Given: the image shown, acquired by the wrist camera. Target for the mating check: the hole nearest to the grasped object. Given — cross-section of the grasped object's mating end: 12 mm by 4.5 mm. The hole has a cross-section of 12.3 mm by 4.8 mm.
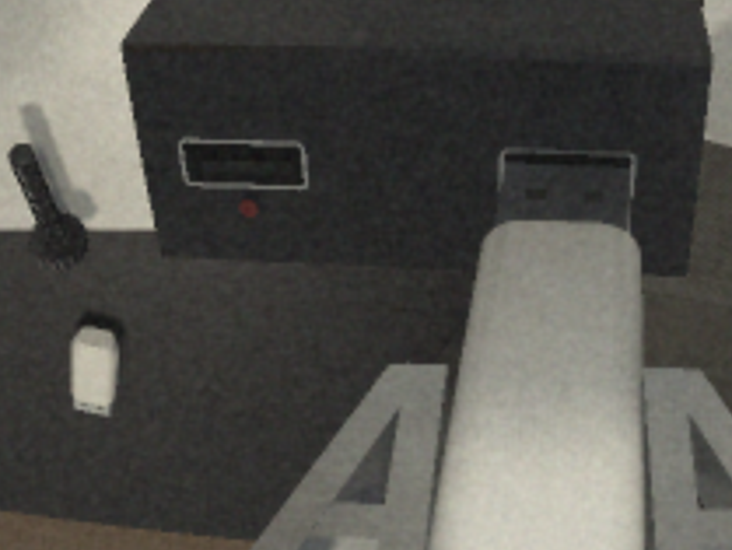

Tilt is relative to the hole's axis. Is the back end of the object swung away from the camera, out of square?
No

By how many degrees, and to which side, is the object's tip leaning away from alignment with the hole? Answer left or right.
2 degrees, right

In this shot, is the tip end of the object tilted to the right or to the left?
It's tilted to the right.
